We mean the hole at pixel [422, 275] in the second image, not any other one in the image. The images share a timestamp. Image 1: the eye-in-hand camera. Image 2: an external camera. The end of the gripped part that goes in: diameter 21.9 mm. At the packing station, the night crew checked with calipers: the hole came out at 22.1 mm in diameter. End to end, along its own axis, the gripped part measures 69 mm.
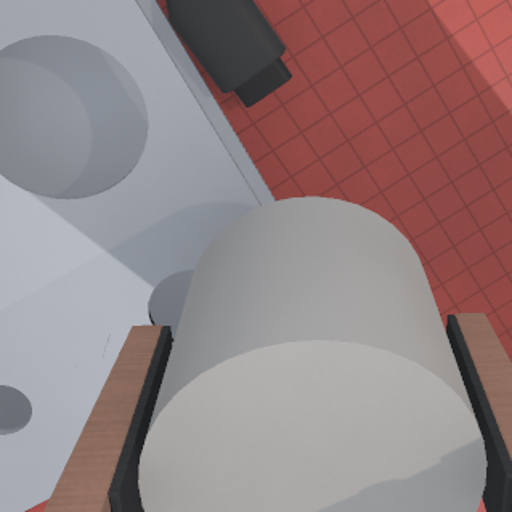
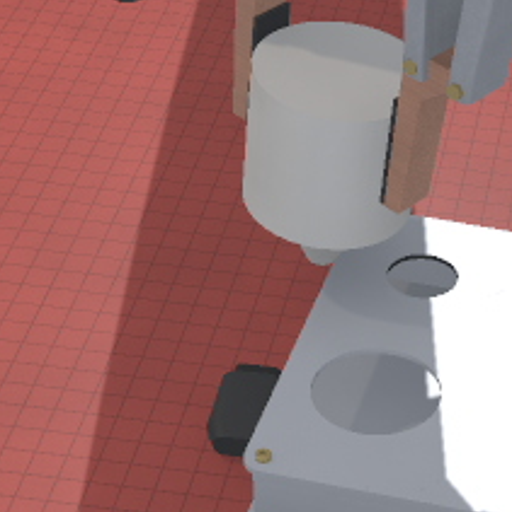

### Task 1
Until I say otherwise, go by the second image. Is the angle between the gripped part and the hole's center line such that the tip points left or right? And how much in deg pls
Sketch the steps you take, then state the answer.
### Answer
Tip at (321,256)
50 mm back along its center line: (335,124)
If it were straight, that would be at (320,120)
The difference has a component of 15.4 px right
At about 3.44 px/mm, that's 15.4 / 3.44 = 4.5 mm
Its rear end leans asin(4.5 / 50) = 5° that way, so its tip points left
=> left, 5°
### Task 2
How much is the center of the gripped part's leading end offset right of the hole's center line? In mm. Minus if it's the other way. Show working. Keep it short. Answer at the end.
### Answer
Tip at (321,256), hole at (422,275)
Gap along the axis ≈ 0.6 mm
Pushed straight in, it lands at (321,257)
Its miss has a component of 101.8 px left
Scale that way ≈ 3.24 px/mm
Offset = 101.8 / 3.24 = 31.4 mm
=> -31.4
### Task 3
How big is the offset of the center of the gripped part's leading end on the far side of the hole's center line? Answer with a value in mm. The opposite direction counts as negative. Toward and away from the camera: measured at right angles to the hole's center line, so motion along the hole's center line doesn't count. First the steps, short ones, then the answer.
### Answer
The second image: tip at (321,256), hole at (422,275)
The first image: tip at (308,250), hole at (193,308)
Let g be the gap along the axis, d the offset away from the second image's camera, and s the offset to the right in the second image
s ≈ -31.4 mm
In the second image it looks 4.7 mm out along the axis: 0.79 g + 0.61 d + 0.02 s = 4.7
In the first image it looks 26.1 mm across the axis (right is positive): 0.78 d - 0.63 s = 26.1
Solving: g = 0.5 mm, d = 8.1 mm
=> 8.1
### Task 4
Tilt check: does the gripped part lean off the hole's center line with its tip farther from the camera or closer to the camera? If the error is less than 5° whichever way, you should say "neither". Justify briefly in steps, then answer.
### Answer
Tip at (321,256)
50 mm back along its center line: (335,124)
If it were straight, that would be at (320,120)
The difference has a component of 3.0 px closer to the camera
At about 1.87 px/mm, that's 3.0 / 1.87 = 1.6 mm
Its rear end leans asin(1.6 / 50) = 2° that way, so its tip points farther from the camera
=> neither
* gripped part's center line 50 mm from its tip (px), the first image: (312,392)
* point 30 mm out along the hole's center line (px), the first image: (183,388)
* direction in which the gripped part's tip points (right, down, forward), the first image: [-0.04, -0.35, 0.93]
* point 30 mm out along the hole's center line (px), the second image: (425,196)
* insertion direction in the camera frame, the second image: [-0.07, 0.75, 0.66]
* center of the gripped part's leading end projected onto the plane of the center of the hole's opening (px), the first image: (307,249)
